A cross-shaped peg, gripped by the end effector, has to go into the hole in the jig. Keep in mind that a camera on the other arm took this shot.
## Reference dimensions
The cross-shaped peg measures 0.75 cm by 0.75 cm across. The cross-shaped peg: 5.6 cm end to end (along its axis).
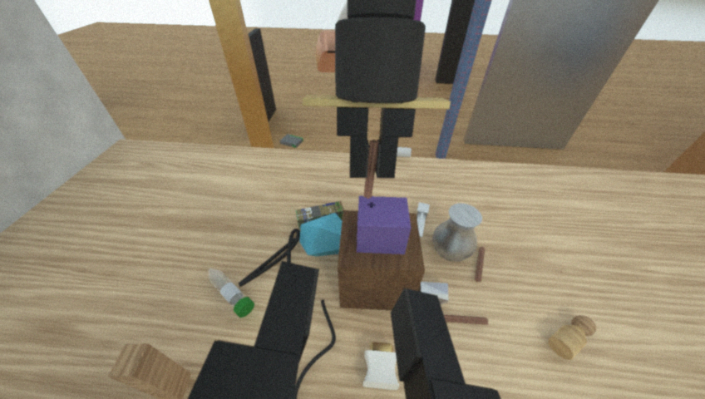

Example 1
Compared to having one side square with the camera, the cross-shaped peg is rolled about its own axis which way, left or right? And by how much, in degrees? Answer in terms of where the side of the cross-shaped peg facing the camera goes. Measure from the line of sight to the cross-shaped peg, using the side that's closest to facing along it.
Can't tell exactly from this view: probably between 23 degrees left and 20 degrees right. I'd look again from closer, or from another side.

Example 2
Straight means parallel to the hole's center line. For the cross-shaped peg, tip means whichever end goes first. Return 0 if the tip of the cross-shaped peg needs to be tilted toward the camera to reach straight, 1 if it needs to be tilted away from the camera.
1

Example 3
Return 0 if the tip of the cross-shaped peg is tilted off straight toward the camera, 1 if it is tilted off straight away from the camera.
0

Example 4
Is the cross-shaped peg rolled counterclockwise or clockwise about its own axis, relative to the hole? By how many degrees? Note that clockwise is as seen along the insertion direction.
Unclear from this view: somewhere between 20 degrees clockwise and 23 degrees counterclockwise. A closer look or another angle would help.

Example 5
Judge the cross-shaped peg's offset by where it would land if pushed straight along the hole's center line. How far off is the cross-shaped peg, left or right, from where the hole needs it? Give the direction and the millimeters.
4 mm left

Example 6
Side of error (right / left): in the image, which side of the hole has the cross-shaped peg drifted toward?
Left

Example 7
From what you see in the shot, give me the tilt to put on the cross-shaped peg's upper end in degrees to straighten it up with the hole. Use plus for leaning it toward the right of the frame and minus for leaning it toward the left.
-3°

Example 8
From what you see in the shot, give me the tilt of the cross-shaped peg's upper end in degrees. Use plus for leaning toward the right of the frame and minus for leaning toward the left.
3°

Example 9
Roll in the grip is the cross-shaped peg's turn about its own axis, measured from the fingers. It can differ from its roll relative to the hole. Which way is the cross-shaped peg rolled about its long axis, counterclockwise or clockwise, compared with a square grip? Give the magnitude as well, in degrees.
Unclear from this view: somewhere between 10 degrees clockwise and 33 degrees counterclockwise. A closer look or another angle would help.
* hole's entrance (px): (371, 204)
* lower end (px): (367, 196)
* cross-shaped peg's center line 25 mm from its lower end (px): (370, 173)
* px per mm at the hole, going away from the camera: 0.7
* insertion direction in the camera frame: [-0.01, 0.71, 0.70]
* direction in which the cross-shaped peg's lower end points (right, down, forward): [-0.07, 0.83, 0.56]
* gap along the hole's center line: 11 mm
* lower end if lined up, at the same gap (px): (371, 197)
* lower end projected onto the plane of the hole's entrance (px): (367, 204)
